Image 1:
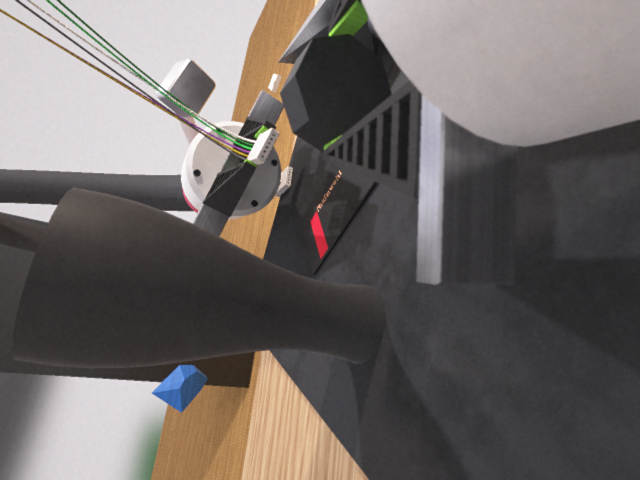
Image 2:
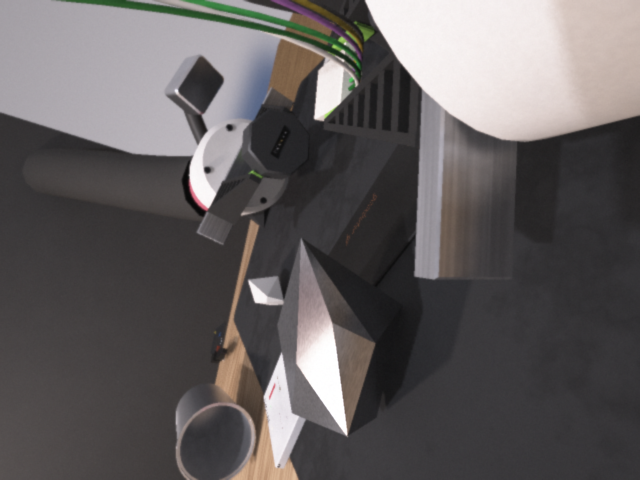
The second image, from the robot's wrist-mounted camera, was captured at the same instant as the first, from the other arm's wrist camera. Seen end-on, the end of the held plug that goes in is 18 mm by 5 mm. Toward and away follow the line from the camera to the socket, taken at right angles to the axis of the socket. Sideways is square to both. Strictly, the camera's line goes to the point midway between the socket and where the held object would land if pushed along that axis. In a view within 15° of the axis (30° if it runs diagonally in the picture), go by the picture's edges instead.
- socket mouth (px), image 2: [281, 141]
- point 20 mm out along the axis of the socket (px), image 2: [294, 131]
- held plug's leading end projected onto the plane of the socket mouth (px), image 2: [273, 136]
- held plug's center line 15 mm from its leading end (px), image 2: [339, 84]
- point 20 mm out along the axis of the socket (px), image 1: [306, 123]
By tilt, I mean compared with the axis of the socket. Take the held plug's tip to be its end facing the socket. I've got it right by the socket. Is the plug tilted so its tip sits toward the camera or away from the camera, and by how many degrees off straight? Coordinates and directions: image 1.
Tip toward the camera, 5°
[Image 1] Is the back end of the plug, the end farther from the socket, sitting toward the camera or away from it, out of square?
Away from it
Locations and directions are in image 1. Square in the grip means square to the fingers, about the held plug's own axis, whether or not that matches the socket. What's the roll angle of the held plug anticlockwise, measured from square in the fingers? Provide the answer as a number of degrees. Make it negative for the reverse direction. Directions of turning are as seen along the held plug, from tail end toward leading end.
0
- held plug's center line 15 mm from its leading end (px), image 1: [260, 148]
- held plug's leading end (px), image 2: [322, 96]
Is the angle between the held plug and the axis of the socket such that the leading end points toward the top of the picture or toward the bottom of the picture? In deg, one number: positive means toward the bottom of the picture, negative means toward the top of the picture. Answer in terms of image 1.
5
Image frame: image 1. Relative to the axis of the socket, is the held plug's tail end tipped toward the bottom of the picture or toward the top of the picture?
up
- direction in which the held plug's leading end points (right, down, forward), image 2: [-0.37, -0.11, 0.92]
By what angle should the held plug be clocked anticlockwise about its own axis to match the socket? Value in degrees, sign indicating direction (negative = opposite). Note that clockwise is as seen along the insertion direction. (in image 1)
-23
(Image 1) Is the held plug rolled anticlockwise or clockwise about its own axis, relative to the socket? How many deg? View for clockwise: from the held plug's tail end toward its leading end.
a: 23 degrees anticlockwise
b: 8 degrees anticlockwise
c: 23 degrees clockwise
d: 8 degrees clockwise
a
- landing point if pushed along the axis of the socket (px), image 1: [315, 104]
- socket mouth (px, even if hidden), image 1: [327, 106]
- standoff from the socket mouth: 60.6 mm
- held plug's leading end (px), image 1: [268, 145]
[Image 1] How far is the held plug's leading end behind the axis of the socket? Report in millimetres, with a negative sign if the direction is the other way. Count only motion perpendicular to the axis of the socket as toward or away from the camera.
-3.4
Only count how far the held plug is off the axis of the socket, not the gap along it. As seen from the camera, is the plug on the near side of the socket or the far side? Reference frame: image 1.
near
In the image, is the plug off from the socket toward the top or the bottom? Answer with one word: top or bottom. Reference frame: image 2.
top
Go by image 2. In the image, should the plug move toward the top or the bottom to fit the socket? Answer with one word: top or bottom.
bottom
